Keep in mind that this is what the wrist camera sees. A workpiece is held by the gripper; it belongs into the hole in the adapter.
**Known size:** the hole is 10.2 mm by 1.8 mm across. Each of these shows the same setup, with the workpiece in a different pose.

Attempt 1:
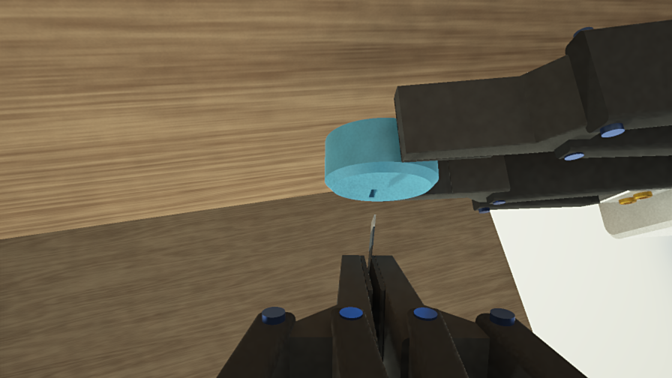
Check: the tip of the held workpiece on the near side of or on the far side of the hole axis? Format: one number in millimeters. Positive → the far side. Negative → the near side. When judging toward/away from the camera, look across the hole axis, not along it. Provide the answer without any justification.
-2
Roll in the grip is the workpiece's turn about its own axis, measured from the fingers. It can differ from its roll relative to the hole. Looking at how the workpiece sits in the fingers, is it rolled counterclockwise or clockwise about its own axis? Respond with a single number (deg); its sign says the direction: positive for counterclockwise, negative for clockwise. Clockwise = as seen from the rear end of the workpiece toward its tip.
0

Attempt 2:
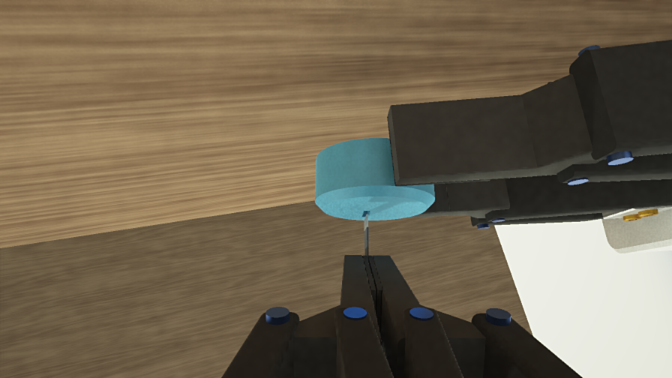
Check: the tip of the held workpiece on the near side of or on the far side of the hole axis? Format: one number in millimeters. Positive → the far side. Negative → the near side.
0
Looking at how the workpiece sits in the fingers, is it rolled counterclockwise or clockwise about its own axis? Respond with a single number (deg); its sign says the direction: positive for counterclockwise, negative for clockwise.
0

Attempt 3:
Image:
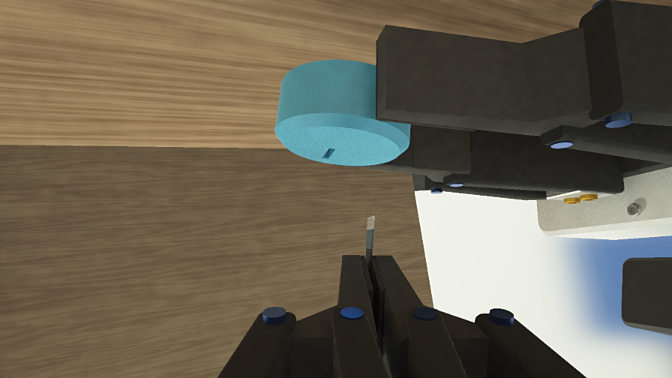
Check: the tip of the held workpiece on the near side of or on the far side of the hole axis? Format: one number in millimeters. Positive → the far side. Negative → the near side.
+15
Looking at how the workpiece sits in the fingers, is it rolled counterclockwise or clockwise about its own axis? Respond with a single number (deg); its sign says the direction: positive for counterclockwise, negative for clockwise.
-5

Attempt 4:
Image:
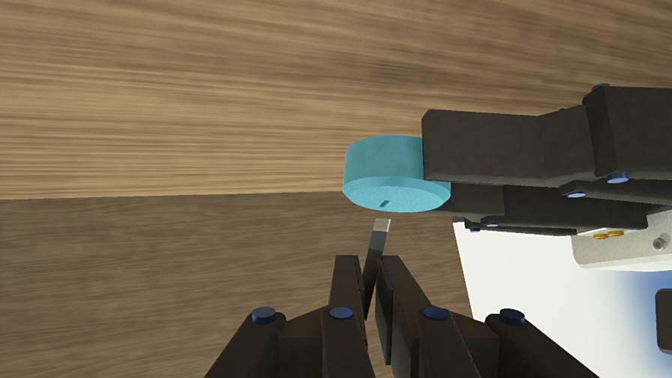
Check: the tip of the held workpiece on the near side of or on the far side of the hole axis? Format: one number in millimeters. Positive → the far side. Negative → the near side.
-15
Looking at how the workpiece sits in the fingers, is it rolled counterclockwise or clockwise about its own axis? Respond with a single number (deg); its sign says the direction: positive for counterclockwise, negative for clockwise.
-22

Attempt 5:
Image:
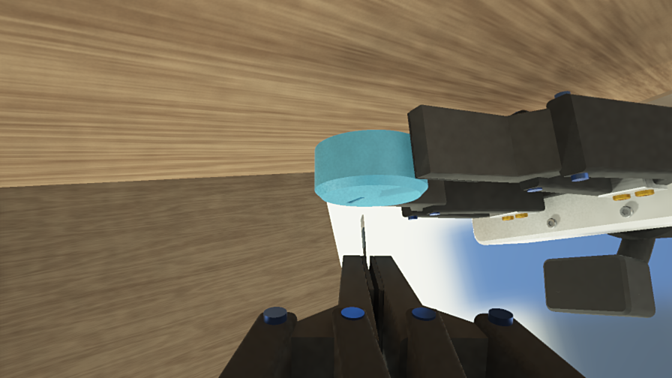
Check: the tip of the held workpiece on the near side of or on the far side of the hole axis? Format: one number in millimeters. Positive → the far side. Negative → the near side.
-5
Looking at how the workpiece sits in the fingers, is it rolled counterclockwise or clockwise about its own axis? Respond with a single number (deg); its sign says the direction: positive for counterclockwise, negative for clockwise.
+1
